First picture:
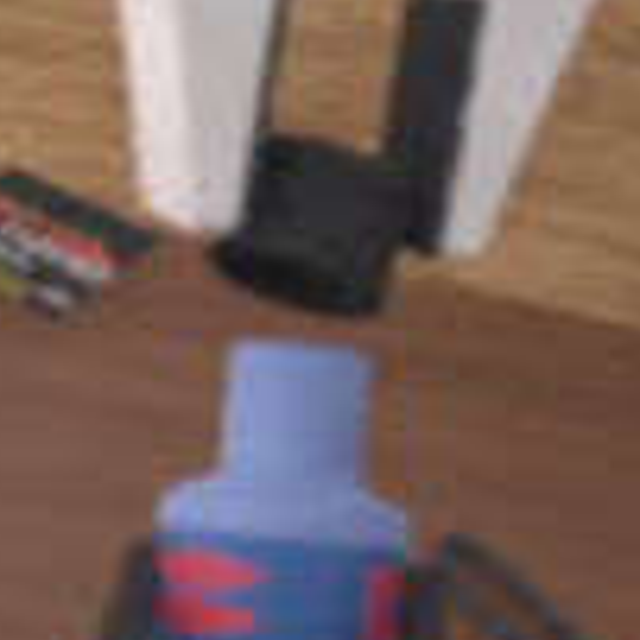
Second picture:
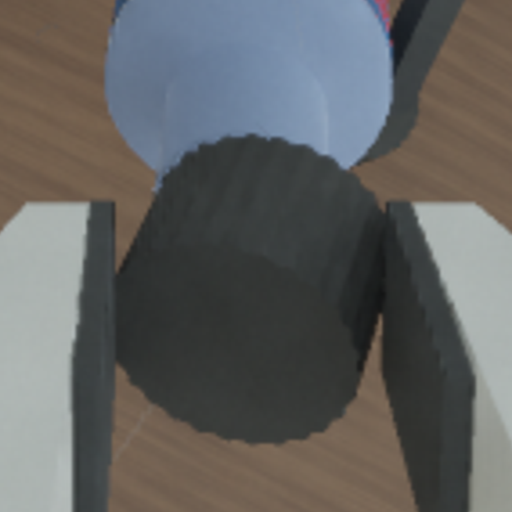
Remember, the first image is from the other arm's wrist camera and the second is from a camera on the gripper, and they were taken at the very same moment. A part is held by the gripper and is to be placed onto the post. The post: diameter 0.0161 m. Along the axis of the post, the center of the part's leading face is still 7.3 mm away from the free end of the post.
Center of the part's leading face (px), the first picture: [292, 284]
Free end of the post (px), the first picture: [300, 351]
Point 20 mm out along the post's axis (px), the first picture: [315, 188]
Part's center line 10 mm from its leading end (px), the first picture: [317, 207]
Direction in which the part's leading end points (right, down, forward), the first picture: [-0.29, 0.95, -0.08]
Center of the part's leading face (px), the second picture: [274, 234]
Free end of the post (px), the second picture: [240, 204]
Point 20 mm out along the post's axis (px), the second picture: [231, 358]
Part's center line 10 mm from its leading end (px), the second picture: [243, 311]
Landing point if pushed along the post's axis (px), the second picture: [275, 183]
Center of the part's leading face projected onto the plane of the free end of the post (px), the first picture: [286, 346]

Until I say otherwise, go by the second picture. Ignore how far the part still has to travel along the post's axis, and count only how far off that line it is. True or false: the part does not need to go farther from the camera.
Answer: False

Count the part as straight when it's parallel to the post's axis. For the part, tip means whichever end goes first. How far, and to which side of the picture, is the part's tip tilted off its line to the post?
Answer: 14° to the right

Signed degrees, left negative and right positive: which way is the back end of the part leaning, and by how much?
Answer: -14°

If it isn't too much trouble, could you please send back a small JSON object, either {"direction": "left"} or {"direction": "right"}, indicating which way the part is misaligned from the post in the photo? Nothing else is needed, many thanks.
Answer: {"direction": "right"}

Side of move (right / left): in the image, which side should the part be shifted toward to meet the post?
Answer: Left
